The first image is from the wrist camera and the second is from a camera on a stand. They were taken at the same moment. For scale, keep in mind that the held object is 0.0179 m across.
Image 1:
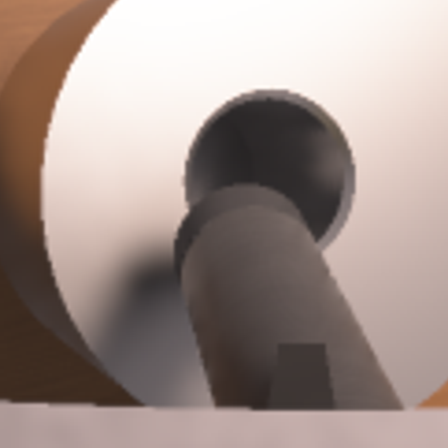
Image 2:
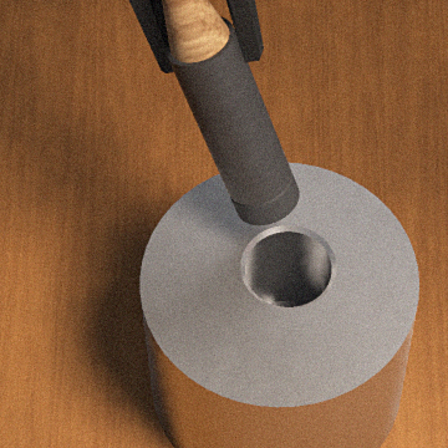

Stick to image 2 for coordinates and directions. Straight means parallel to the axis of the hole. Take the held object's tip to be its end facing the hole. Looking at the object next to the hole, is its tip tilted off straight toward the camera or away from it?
Its tip is tilted off toward the camera.
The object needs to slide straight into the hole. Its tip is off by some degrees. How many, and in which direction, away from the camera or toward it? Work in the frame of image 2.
12.7 degrees, toward the camera.
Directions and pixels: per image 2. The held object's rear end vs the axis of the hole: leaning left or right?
Left
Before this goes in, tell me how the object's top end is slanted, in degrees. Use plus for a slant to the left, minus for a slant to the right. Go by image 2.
+17.7°
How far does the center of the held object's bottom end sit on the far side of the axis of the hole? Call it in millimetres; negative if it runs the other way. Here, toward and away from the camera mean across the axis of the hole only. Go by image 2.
+11.2
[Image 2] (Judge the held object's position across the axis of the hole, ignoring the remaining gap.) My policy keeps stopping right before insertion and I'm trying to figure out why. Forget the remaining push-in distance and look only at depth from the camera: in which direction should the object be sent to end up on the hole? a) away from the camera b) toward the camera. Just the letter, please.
b
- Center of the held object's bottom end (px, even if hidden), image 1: [240, 245]
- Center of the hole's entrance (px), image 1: [271, 181]
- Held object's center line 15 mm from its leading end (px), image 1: [260, 296]
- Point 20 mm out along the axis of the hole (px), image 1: [325, 185]
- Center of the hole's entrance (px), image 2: [288, 266]
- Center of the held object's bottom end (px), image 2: [268, 203]
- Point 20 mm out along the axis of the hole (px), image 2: [289, 229]
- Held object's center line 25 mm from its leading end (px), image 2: [241, 138]
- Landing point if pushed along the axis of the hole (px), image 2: [268, 231]
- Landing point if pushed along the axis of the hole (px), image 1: [206, 236]
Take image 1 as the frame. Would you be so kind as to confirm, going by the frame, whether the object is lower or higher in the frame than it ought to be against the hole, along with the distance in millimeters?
Lower, 9.4 mm
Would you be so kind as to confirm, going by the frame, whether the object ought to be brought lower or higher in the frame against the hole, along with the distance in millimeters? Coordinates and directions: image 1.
Higher, 9.4 mm
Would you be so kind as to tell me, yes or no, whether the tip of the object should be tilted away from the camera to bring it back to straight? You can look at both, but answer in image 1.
No
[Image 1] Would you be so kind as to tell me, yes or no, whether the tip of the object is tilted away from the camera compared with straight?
Yes
